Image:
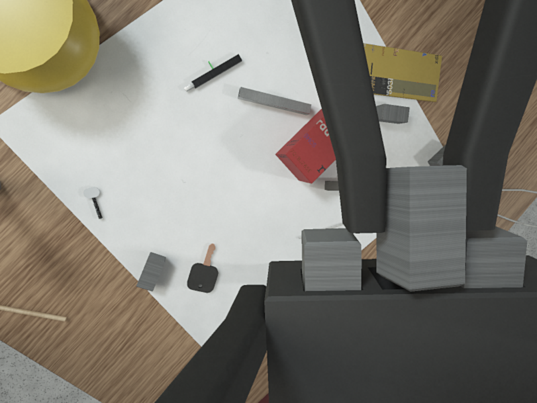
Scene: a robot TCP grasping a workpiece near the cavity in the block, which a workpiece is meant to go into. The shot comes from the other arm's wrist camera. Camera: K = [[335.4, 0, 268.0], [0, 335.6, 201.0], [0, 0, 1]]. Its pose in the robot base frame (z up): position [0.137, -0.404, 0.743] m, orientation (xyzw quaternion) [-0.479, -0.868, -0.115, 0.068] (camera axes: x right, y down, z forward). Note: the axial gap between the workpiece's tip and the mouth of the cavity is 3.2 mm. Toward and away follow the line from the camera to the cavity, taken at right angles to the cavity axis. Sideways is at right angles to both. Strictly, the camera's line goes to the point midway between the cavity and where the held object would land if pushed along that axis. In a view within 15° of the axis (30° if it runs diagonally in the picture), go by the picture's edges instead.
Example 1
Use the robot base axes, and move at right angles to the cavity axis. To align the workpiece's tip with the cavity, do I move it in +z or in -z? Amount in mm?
10 mm -z

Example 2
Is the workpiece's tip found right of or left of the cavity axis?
Right

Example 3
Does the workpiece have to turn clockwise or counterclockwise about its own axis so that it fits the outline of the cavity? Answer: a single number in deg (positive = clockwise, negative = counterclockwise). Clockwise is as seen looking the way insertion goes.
14

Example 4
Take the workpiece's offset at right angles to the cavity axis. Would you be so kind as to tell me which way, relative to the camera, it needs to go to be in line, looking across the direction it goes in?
Away from the camera

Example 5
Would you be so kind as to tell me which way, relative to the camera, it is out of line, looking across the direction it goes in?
Toward the camera

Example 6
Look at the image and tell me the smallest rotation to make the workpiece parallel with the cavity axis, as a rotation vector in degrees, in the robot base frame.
[-3, 5, 2]

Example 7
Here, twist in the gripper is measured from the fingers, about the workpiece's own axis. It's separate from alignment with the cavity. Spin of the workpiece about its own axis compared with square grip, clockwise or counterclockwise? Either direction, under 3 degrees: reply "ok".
Counterclockwise

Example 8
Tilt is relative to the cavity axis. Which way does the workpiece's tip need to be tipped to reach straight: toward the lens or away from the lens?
Away from the lens, by 6°.

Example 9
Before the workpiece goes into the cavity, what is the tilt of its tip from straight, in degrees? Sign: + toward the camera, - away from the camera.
+6°
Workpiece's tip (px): [417, 280]
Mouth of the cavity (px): [402, 277]
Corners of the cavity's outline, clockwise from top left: [367, 267], [419, 266], [443, 288], [382, 289]
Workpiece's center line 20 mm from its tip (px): [418, 207]
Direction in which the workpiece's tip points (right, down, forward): [0.03, 1.00, 0.07]
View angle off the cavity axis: 68 degrees
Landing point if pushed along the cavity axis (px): [417, 291]
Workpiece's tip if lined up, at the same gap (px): [402, 267]
